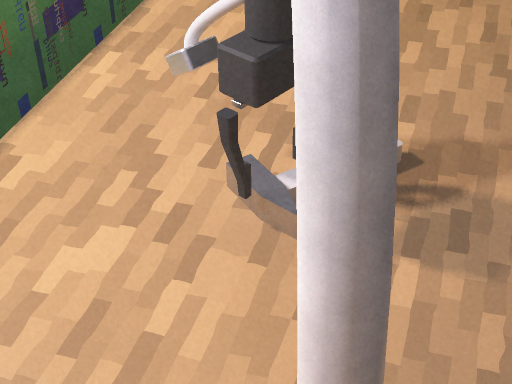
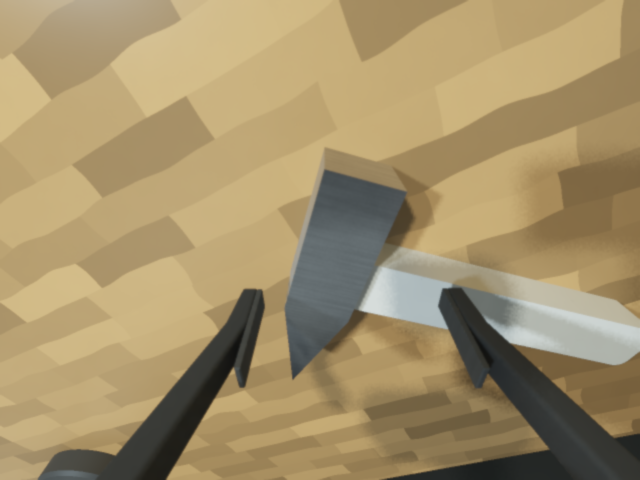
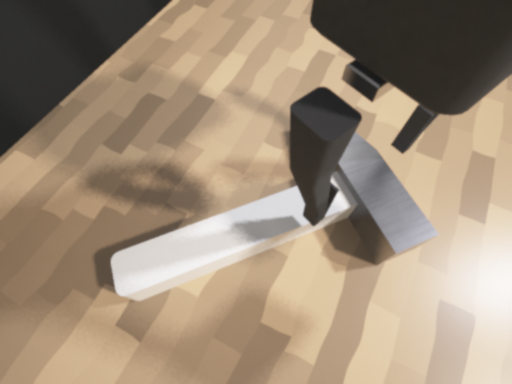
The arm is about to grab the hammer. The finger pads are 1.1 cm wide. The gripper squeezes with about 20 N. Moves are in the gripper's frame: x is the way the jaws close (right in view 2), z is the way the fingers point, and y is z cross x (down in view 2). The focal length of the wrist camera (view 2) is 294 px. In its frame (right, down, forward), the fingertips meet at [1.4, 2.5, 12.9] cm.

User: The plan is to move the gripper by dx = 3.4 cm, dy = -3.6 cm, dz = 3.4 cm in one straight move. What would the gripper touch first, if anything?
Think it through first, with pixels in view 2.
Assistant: Path of the gripper's tip: [351, 297] to [420, 189]
Height above the table: 3.4 cm to 0.0 cm
After 2.5 cm, a finger hits the hammer at [294, 275].
Answer: The hammer

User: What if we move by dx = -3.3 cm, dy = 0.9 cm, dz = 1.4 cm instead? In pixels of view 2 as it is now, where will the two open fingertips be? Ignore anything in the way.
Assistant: [205, 291] and [359, 290]

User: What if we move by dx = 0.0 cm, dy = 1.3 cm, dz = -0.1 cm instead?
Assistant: [267, 320] and [434, 320]
